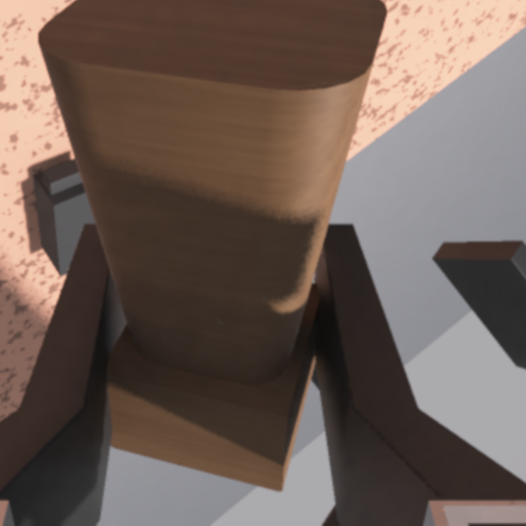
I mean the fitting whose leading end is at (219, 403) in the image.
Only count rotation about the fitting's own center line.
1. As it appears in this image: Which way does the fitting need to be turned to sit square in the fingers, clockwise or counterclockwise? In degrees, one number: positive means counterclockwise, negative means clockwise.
16.6

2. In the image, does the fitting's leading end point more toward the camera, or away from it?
Away

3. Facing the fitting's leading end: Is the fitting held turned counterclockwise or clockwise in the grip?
Counterclockwise
